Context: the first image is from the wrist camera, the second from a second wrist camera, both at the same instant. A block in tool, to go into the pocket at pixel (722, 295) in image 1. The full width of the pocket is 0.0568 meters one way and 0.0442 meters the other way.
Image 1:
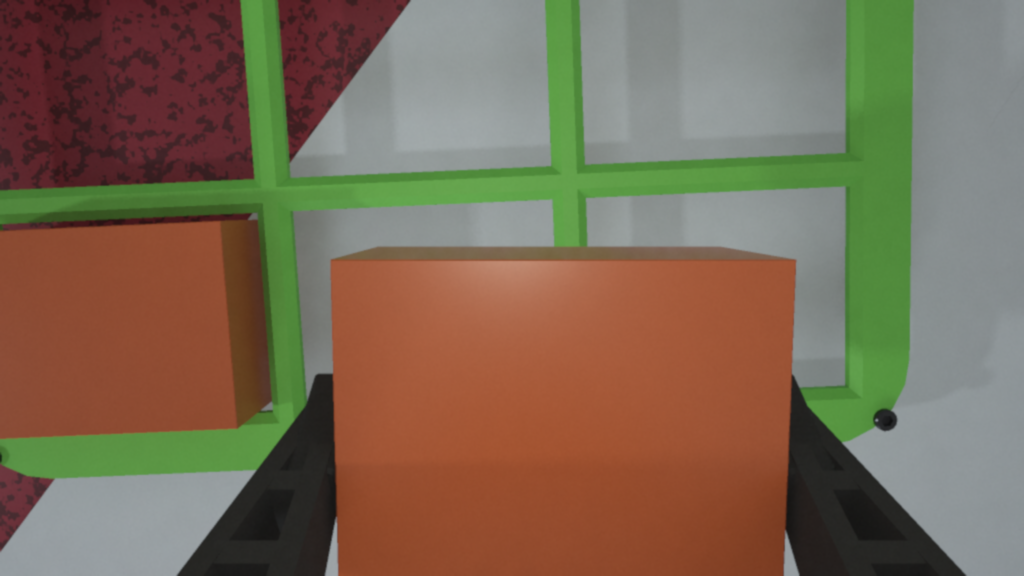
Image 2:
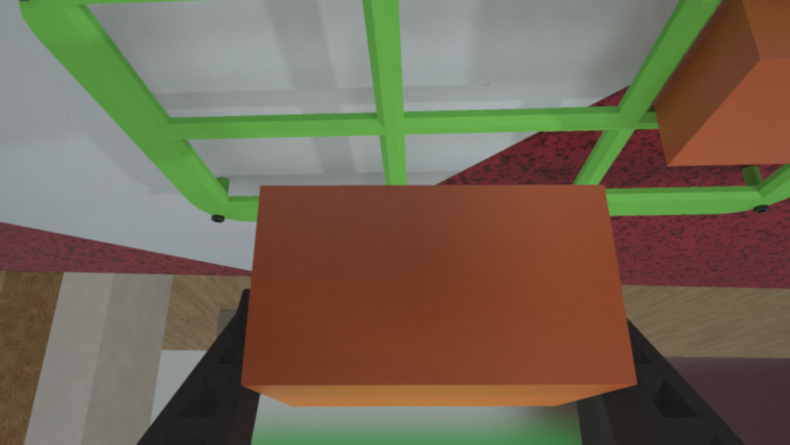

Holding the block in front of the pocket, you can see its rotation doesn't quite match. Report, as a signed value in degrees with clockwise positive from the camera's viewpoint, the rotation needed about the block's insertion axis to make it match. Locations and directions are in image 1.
-3 degrees
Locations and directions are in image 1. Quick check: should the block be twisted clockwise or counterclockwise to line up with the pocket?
counterclockwise
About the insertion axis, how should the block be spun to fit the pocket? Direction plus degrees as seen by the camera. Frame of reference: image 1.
CCW 3°
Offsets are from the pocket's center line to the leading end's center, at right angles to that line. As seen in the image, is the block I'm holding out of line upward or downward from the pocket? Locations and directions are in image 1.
downward
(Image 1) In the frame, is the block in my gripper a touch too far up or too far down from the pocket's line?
down
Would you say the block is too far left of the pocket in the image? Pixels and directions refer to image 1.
Yes
